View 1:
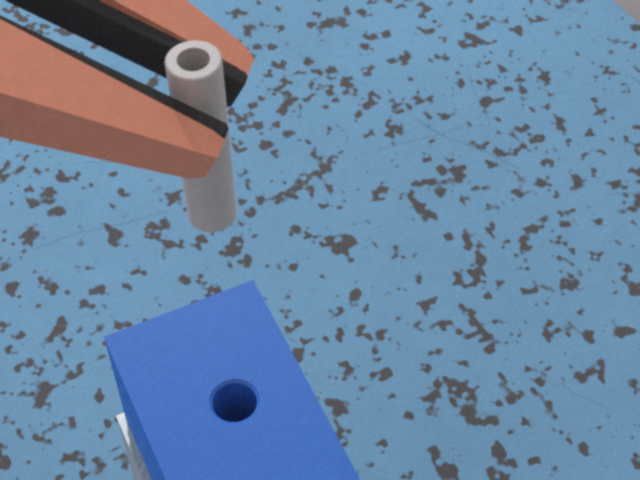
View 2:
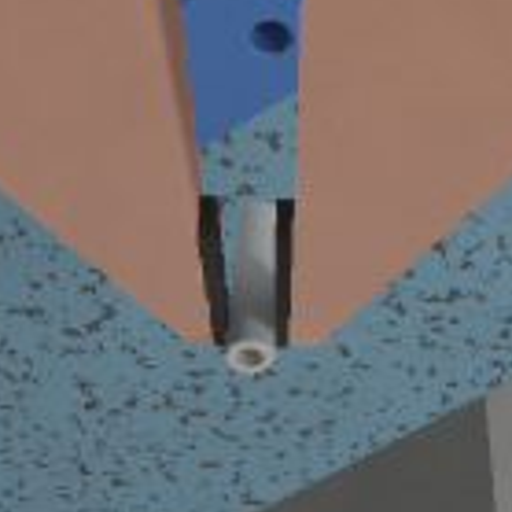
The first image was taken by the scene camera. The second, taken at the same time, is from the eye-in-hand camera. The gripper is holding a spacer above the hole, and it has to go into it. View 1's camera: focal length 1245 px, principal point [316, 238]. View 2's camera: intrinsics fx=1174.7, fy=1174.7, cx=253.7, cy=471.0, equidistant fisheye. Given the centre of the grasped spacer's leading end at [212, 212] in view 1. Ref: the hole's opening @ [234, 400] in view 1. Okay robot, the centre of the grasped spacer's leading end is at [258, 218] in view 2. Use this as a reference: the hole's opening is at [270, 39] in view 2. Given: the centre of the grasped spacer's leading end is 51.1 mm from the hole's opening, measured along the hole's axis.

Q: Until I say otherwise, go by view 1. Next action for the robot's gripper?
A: It's lined up and straight, so slide it straight in.
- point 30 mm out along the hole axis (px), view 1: [222, 300]
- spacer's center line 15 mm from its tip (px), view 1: [203, 139]
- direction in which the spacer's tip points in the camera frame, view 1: [0.01, 0.61, 0.79]
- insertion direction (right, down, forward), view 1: [0.01, 0.61, 0.79]
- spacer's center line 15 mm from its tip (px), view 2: [254, 286]
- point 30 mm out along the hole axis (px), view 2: [264, 135]
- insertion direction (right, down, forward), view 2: [0.05, -0.81, 0.59]
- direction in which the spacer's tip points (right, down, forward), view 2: [0.05, -0.81, 0.59]
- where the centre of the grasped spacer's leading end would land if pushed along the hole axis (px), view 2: [270, 39]
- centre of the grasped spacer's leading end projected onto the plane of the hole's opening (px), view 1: [235, 400]
